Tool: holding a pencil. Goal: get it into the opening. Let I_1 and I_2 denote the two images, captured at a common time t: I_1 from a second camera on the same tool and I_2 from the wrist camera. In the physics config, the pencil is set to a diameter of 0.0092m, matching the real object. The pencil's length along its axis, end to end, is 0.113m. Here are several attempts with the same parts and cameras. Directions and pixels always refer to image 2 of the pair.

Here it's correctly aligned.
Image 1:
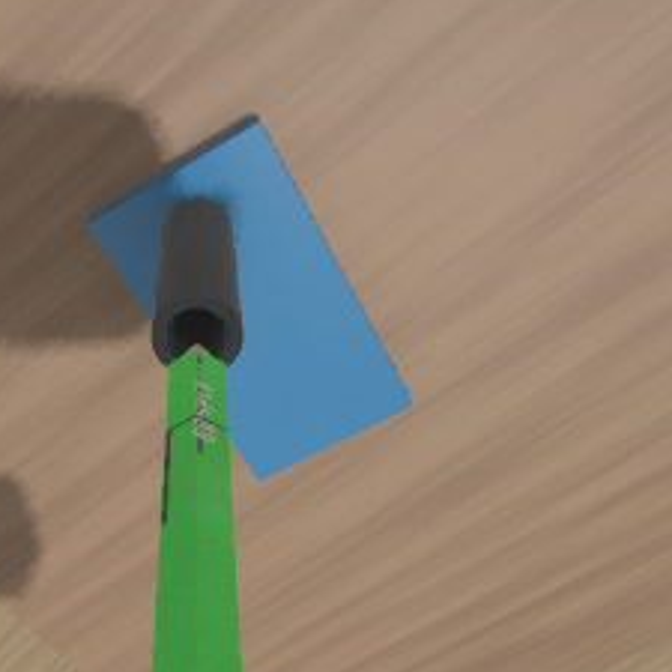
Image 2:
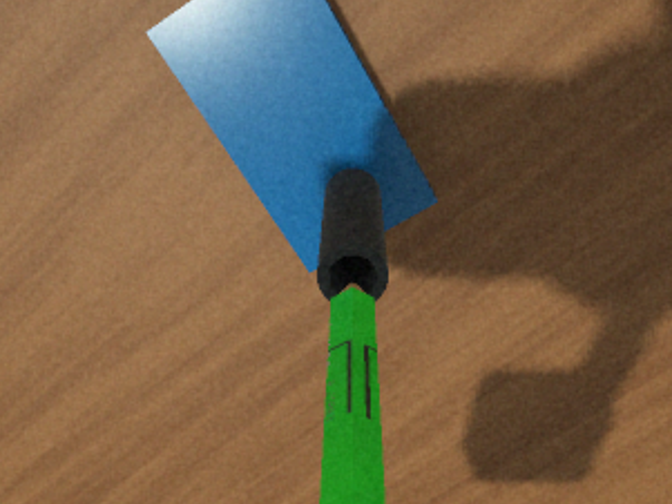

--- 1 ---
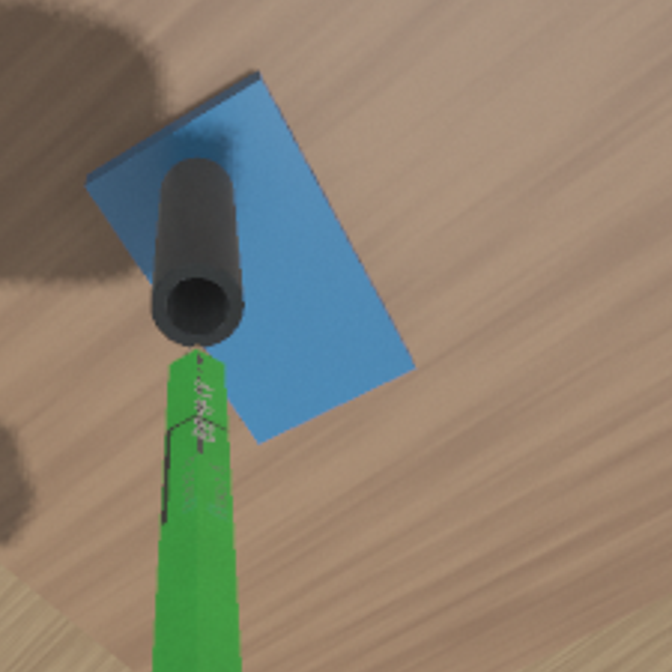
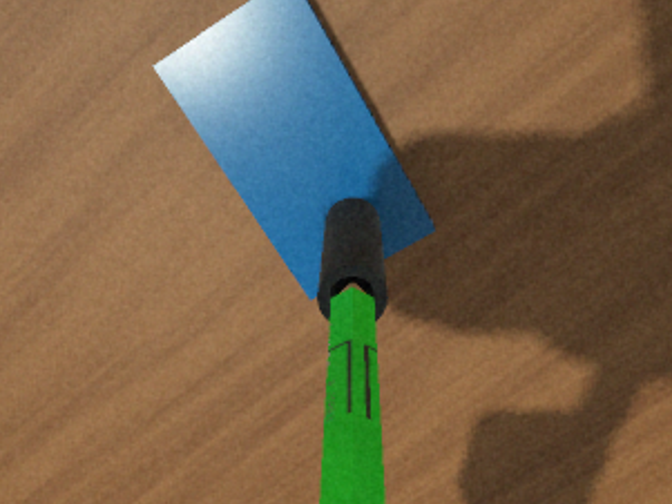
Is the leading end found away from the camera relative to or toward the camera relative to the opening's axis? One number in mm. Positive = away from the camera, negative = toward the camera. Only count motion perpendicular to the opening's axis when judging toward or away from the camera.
-4.7
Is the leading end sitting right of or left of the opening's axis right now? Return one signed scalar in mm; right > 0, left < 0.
0.0
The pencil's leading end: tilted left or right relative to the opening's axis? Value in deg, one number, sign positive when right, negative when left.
0
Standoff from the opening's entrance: 3.6 mm

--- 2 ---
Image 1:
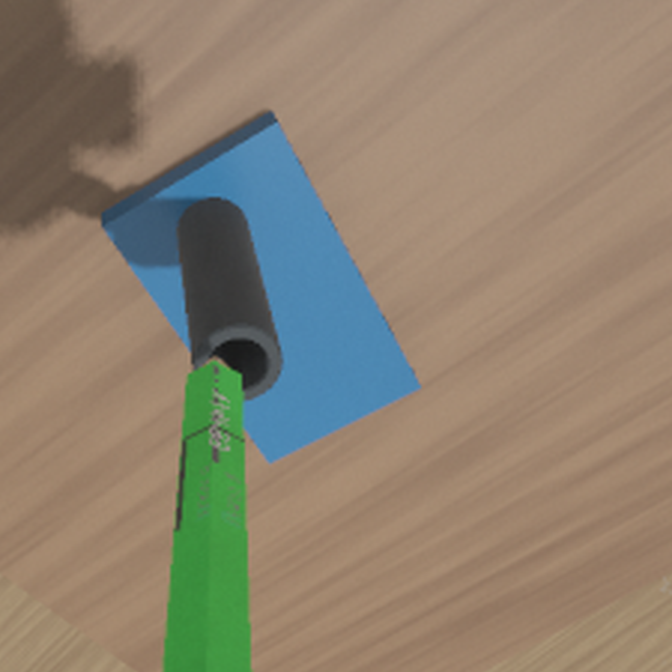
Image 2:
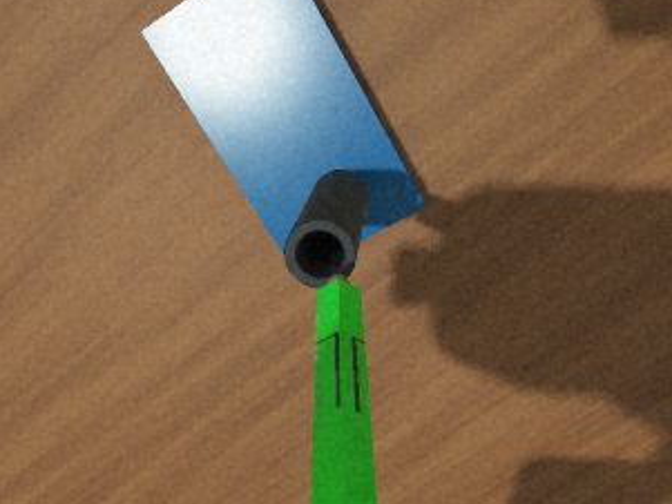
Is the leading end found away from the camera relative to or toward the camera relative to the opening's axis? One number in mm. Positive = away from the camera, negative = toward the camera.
+1.9
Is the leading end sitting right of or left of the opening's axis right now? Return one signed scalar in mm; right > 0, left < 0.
+4.7
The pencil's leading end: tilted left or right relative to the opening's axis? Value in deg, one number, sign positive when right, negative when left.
-7
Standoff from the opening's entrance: 2.6 mm
